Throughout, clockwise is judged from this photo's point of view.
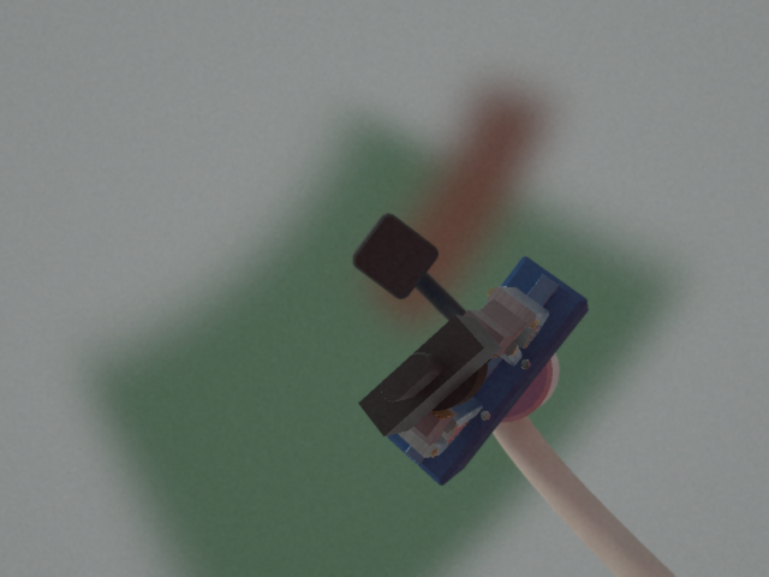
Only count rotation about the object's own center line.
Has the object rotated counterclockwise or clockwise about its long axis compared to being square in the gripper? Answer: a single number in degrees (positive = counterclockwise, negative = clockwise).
-11
